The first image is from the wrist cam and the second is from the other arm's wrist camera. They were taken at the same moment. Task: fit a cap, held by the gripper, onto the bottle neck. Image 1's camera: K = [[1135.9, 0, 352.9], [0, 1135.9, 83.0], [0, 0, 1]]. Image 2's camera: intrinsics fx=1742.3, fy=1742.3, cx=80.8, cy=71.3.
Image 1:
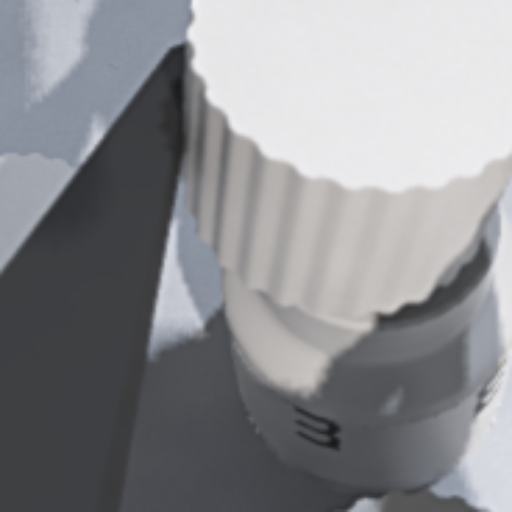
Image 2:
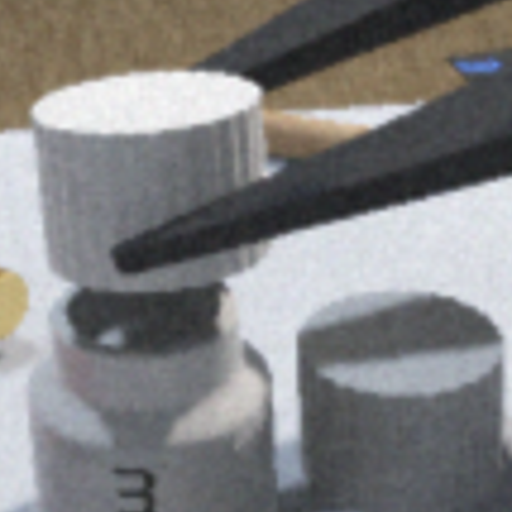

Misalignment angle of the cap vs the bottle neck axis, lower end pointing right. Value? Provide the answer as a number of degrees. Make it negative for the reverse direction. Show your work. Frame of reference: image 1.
Lower end at (338, 174)
20 mm back along its center line: (362, 77)
If it were straight, that would be at (336, 74)
The difference has a component of 25.8 px right
At about 8.94 px/mm, that's 25.8 / 8.94 = 2.9 mm
Its rear end leans asin(2.9 / 20) = 8° that way, so its lower end points left
=> -8
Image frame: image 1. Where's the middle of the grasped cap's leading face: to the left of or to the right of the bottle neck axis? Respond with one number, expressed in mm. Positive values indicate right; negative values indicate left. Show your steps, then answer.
Lower end at (338, 174), bottle neck at (375, 213)
Gap along the axis ≈ 13.1 mm
Pushed straight on, it lands at (339, 228)
Its miss has a component of 35.9 px left
Scale that way ≈ 7.39 px/mm
Offset = 35.9 / 7.39 = 4.9 mm
=> -4.9
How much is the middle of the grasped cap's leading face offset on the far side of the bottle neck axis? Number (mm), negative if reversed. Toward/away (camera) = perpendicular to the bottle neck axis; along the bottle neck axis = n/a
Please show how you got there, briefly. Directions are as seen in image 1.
Image 1: lower end at (338, 174), bottle neck at (375, 213)
Image 2: lower end at (159, 251), bottle neck at (143, 306)
Let g be the gap along the axis, d the offset away from image 1's camera, and s the offset to the right in image 1
s ≈ -4.9 mm
In image 1 it looks 4.7 mm out along the axis: 0.53 g + 0.85 d + 0.03 s = 4.7
In image 2 it looks 9.3 mm out along the axis: 0.87 g - 0.1 d + 0.48 s = 9.3
Solving: g = 13.1 mm, d = -2.5 mm
=> -2.5
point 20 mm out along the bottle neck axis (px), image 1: (377, 126)
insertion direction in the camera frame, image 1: [0.00, 0.62, 0.78]
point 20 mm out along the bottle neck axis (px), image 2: (136, 206)
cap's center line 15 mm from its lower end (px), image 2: (151, 169)
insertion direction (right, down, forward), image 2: [0.07, 0.93, 0.37]
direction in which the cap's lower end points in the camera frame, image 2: [0.10, 0.97, 0.23]
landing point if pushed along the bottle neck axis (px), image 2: (163, 317)
